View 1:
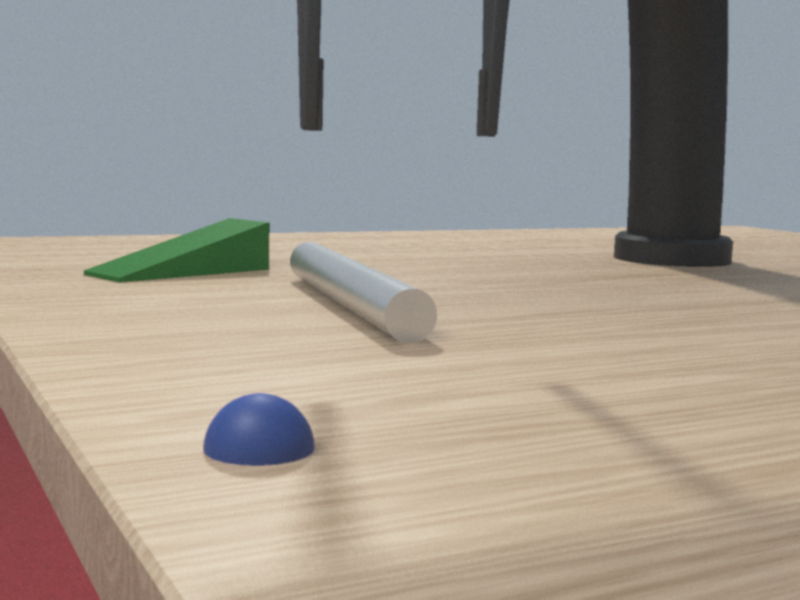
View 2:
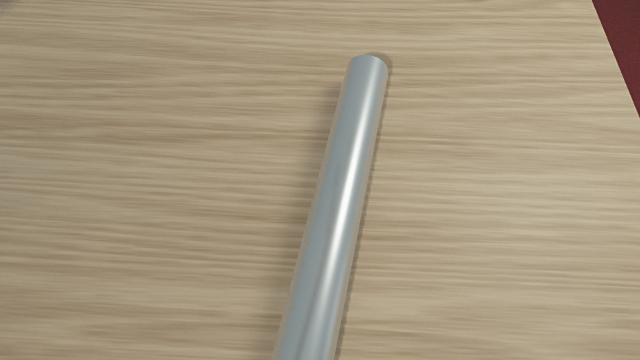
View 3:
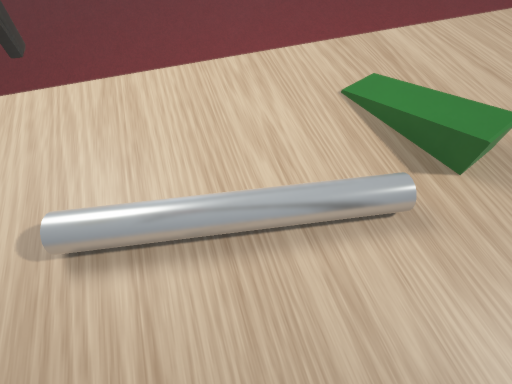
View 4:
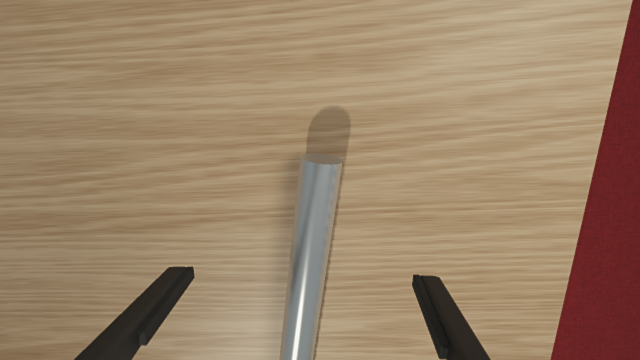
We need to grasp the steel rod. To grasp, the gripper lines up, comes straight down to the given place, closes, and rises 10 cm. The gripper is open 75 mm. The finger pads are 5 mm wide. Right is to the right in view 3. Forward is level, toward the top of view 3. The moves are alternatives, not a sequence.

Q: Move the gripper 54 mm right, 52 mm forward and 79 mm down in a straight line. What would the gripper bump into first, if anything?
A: The steel rod

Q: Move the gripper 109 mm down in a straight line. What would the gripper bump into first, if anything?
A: The table

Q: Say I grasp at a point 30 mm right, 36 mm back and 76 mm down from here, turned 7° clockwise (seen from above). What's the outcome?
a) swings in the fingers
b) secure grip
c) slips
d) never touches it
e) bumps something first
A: e

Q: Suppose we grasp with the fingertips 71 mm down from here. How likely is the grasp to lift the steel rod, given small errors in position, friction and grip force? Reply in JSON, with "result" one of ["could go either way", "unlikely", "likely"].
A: {"result": "unlikely"}

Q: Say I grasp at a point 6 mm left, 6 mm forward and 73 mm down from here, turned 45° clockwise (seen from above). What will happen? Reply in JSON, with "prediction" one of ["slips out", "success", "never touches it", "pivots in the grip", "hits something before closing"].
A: {"prediction": "slips out"}

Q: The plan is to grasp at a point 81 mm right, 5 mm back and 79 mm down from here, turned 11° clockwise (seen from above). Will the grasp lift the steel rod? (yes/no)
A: yes

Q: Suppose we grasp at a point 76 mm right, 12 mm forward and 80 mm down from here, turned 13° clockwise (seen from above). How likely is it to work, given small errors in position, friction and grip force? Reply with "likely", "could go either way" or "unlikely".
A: likely

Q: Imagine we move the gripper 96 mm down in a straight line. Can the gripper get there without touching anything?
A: No.
